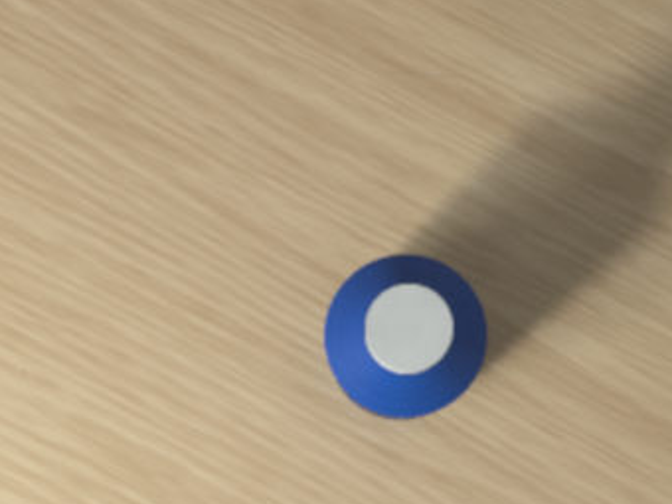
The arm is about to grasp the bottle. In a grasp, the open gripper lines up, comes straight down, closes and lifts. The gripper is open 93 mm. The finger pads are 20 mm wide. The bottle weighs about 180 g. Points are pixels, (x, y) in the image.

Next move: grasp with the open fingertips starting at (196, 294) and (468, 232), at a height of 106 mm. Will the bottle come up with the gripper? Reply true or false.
false
